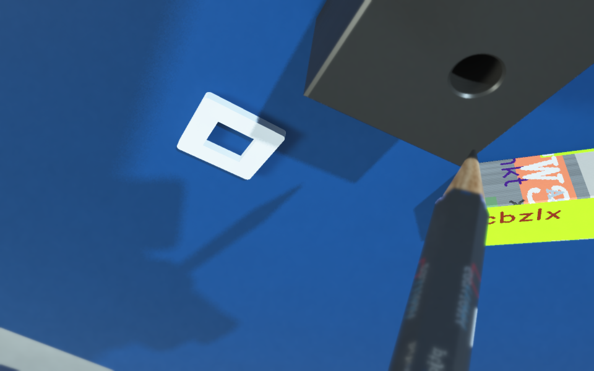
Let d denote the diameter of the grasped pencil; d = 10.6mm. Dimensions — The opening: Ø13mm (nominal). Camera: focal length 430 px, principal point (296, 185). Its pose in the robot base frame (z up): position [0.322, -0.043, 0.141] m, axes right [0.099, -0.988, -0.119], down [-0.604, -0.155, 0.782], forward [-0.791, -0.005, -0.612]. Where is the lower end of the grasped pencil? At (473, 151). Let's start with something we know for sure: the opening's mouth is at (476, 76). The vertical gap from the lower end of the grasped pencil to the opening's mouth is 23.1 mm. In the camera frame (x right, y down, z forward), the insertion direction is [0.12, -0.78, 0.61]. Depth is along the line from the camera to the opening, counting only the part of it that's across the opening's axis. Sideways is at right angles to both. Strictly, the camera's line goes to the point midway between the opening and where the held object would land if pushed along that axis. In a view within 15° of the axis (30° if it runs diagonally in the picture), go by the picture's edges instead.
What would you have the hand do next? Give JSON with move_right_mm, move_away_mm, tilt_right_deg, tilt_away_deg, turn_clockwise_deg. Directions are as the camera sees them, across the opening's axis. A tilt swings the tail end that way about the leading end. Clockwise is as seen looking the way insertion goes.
{"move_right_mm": 3.8, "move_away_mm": -3.1, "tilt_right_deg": 10, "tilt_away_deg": 18, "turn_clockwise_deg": 0}

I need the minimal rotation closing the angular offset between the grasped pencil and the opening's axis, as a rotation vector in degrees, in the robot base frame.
[18, -10, 0]

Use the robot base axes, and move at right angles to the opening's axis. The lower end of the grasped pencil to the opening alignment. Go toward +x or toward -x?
+x

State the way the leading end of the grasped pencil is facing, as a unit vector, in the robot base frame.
[-0.16, -0.31, -0.94]

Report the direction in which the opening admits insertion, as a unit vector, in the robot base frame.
[0.00, 0.00, -1.00]

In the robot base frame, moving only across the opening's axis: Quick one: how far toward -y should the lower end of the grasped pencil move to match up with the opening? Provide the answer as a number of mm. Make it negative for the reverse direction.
1.7
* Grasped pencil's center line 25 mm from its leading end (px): (460, 217)
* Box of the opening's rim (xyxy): [450, 56, 502, 95]
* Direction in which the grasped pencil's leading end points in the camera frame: [0.40, -0.59, 0.71]
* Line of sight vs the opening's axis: 39.5°
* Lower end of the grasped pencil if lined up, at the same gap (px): (489, 139)
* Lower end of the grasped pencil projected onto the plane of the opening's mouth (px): (462, 89)
